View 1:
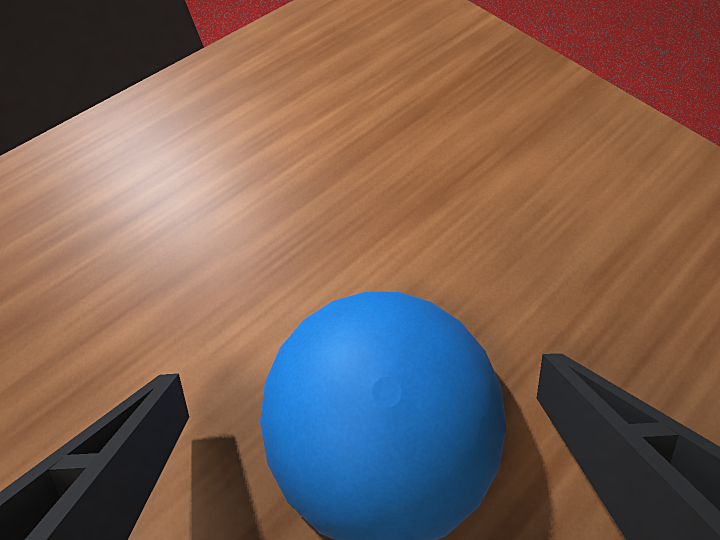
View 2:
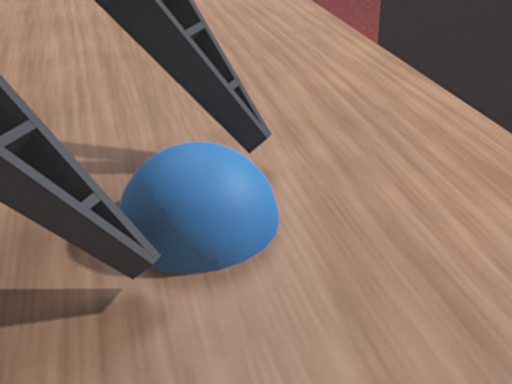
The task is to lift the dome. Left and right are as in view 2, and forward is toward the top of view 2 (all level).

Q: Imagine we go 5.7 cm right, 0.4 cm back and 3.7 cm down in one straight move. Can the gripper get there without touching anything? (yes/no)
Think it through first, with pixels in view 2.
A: Path of the gripper's tip: [212, 196] to [359, 273]
Height above the table: 1.0 cm to -2.7 cm
After 1.0 cm, a finger hits the table at [168, 284].
Answer: no
